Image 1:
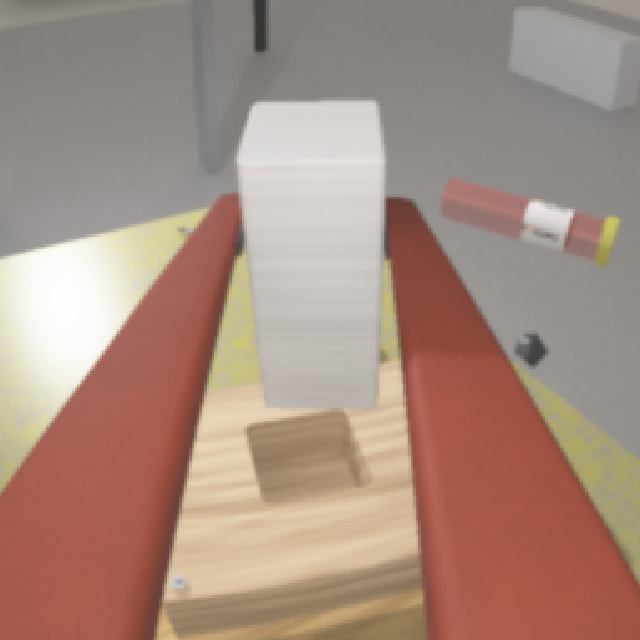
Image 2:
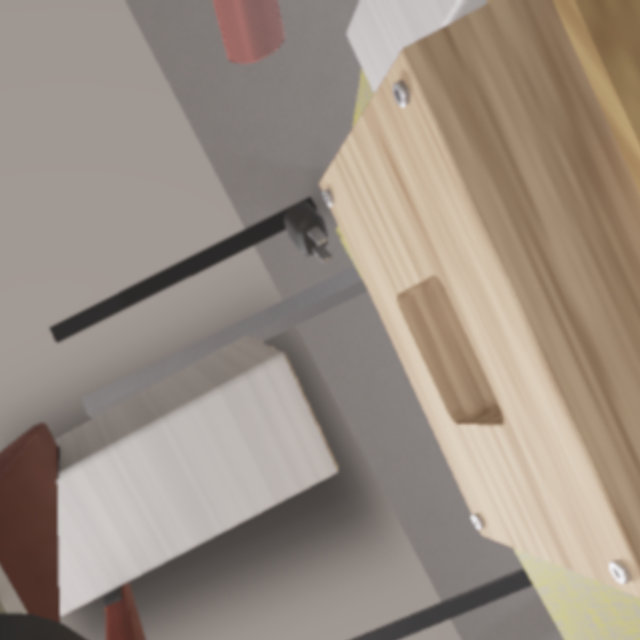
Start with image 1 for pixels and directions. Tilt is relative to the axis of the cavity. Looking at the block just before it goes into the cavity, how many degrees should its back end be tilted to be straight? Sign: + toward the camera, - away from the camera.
-3.8°

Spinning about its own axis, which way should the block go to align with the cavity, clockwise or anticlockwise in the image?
It should go anticlockwise.

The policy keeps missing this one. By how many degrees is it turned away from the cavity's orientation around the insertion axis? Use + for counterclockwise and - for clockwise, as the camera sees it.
-16.2°

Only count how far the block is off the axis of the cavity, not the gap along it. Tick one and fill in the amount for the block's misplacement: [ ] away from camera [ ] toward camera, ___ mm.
Away from camera, 3.9 mm

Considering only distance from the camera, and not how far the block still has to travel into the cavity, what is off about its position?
It is too far from the camera

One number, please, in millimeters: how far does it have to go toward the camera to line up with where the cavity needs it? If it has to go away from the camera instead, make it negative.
+3.9 mm

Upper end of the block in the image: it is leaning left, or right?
left

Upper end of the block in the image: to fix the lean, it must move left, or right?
right

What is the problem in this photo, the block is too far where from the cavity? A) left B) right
B

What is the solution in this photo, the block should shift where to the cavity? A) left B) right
A
